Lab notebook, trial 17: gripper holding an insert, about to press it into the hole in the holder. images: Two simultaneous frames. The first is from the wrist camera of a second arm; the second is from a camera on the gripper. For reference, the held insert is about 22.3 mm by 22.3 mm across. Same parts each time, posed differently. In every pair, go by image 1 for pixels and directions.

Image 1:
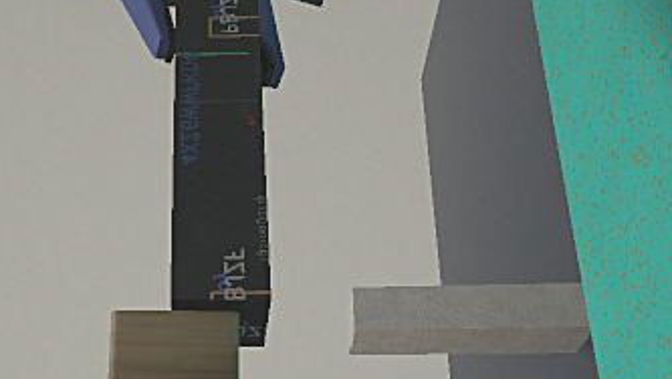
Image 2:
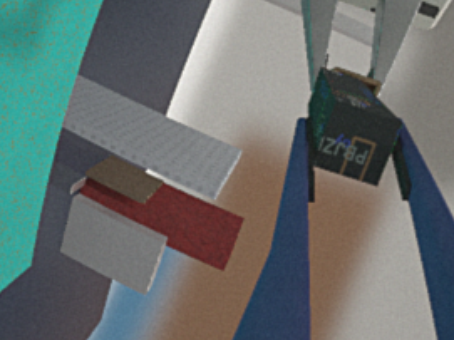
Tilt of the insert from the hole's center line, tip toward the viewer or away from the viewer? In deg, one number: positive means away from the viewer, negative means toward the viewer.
-10
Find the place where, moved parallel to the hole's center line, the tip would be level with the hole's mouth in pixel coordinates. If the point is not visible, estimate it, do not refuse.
(219, 333)

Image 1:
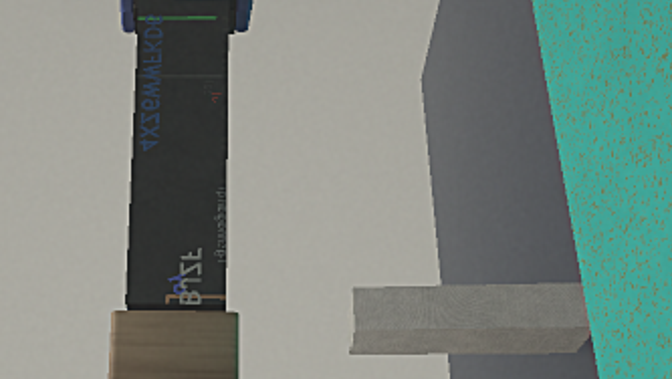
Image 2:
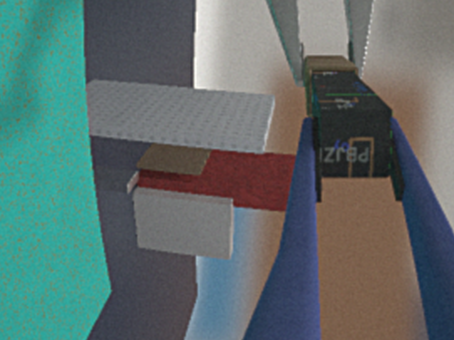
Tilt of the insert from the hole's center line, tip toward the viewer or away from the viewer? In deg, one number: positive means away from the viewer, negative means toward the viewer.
0
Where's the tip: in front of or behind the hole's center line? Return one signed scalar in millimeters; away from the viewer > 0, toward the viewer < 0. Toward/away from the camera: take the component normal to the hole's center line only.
0.0
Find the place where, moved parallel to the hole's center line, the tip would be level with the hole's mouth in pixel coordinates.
(176, 332)
